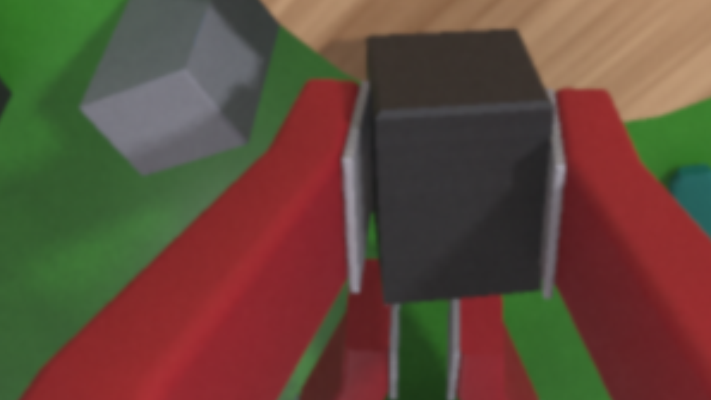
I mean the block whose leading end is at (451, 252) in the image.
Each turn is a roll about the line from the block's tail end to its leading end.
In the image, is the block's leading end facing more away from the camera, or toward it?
away

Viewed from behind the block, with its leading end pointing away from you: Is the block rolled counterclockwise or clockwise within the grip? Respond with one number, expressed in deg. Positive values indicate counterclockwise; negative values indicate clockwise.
+9.6

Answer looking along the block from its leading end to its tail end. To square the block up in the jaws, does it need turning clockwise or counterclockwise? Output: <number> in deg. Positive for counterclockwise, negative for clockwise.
+9.6

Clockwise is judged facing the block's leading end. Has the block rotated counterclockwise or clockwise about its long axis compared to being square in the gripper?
clockwise

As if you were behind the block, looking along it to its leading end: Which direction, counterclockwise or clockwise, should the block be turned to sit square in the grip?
clockwise
